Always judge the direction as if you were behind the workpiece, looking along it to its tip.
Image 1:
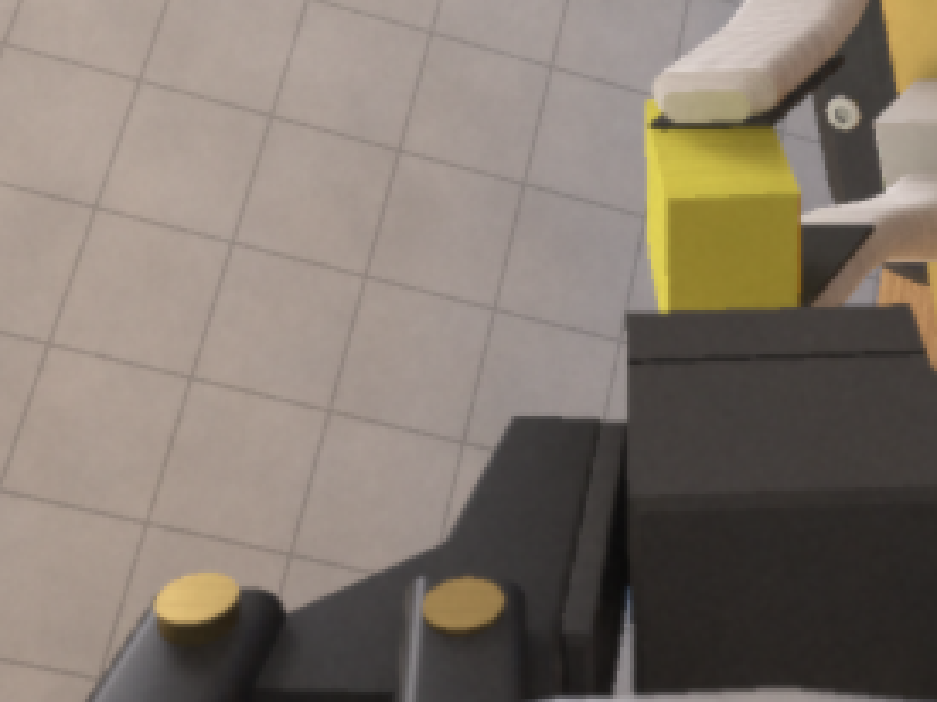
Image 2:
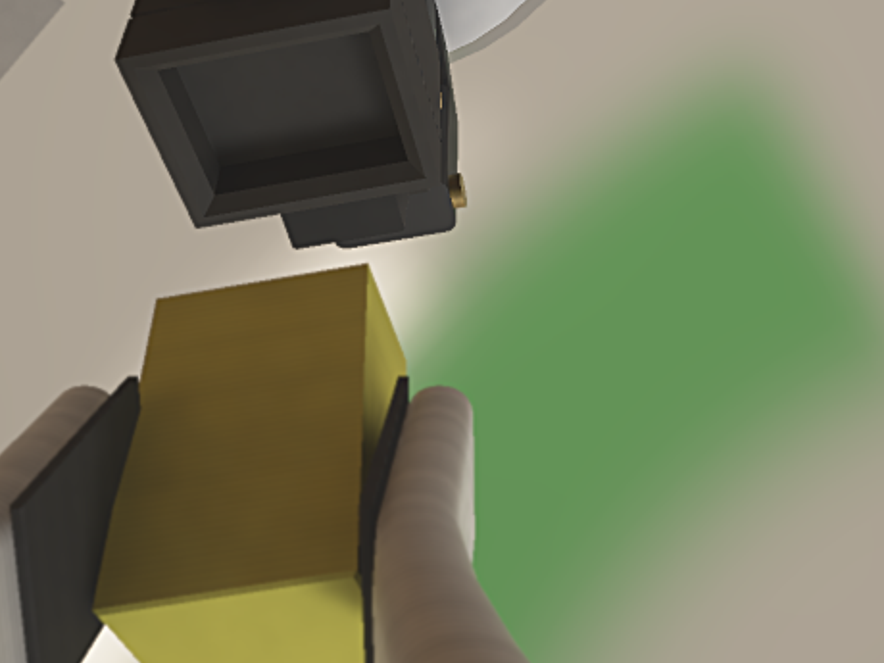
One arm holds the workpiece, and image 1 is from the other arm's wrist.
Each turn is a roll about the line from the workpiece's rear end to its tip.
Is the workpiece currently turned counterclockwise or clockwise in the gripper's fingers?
counterclockwise
